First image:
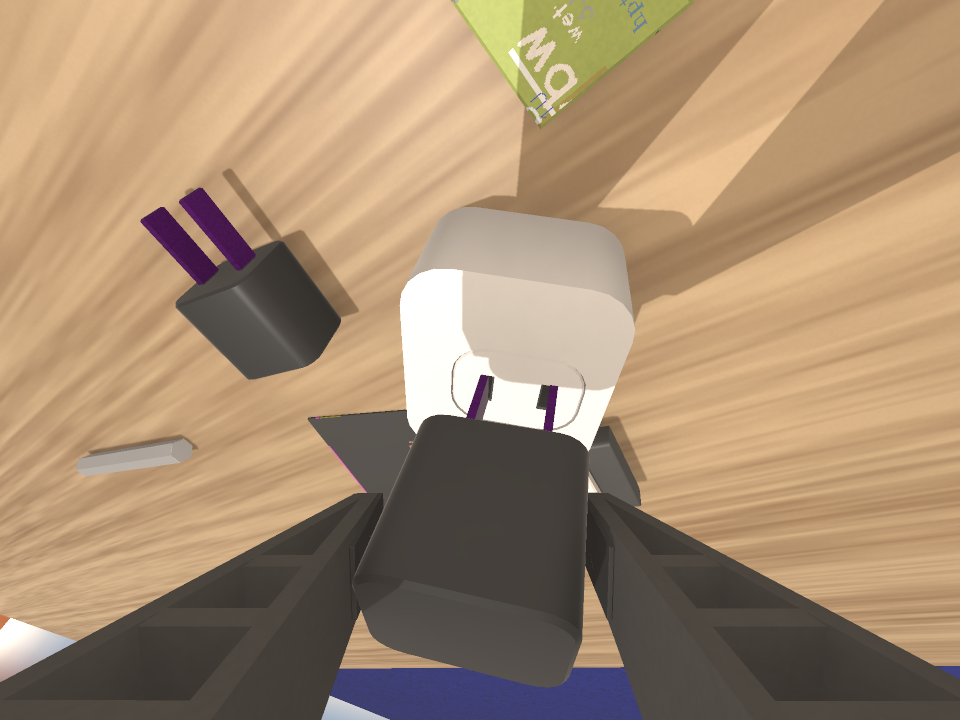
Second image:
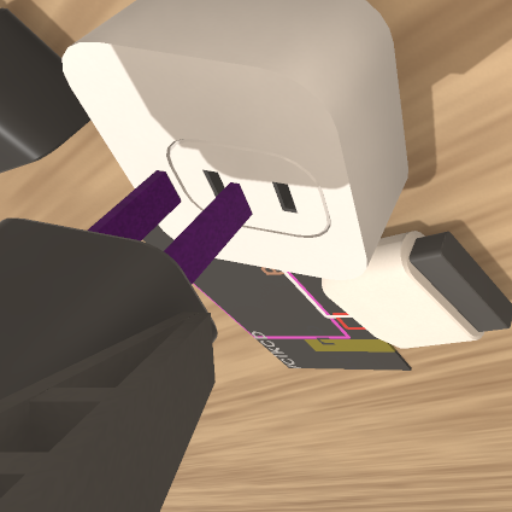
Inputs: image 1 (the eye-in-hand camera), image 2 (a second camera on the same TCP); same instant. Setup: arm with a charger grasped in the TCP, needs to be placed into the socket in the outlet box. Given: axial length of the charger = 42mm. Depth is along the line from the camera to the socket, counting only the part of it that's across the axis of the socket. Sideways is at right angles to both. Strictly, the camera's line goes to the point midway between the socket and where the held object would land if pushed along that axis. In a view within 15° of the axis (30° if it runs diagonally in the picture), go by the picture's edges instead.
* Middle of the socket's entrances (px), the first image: (515, 392)
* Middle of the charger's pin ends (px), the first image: (518, 391)
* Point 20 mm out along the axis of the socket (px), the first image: (504, 472)
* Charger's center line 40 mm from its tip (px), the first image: (467, 616)
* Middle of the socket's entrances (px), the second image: (251, 191)
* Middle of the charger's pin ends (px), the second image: (206, 190)
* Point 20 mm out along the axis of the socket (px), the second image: (180, 288)
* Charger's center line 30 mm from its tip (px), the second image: (28, 368)
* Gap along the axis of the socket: 8 mm
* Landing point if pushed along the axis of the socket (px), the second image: (236, 154)
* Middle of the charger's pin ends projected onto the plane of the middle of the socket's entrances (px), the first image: (522, 361)

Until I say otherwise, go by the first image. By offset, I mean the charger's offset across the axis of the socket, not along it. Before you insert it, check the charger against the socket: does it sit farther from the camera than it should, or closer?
Closer

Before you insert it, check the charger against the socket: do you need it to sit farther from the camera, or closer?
Farther

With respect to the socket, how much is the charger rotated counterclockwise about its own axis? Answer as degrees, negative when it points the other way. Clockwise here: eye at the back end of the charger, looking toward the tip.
+5

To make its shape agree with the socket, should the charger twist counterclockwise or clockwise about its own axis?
Clockwise

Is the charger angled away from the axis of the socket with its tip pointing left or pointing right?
Right

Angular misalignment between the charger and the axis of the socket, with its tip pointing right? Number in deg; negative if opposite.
+3

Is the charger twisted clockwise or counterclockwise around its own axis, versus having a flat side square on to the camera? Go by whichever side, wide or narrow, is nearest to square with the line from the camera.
Counterclockwise

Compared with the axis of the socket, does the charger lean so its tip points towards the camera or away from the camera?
Away
